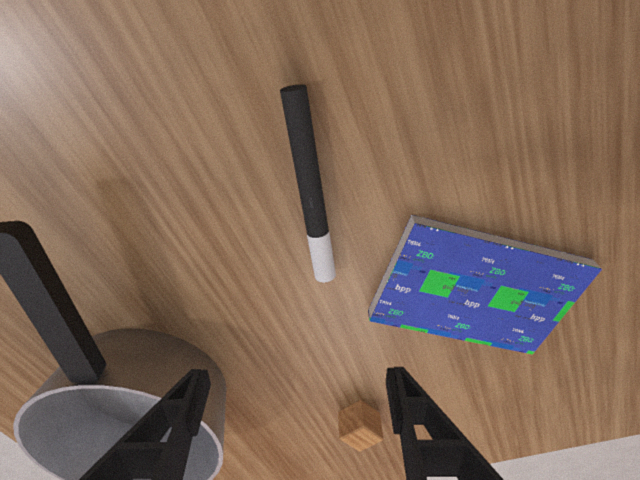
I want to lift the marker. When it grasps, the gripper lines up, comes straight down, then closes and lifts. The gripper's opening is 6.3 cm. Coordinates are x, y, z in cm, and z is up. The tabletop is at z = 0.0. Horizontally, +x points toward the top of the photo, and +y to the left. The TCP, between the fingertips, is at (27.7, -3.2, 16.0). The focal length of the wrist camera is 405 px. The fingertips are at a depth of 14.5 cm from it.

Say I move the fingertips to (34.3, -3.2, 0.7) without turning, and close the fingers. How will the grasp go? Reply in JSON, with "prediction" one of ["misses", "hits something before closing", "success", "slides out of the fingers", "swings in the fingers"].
{"prediction": "success"}

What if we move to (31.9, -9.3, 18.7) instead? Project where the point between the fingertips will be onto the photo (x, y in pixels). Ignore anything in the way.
(534, 355)

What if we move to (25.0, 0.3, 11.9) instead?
(230, 343)

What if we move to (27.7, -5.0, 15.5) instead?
(346, 366)

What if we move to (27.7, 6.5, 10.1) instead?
(100, 273)

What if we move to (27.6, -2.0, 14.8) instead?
(267, 350)

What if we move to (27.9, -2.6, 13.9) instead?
(284, 330)

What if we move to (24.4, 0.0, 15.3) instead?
(222, 414)

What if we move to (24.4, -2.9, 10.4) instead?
(297, 328)
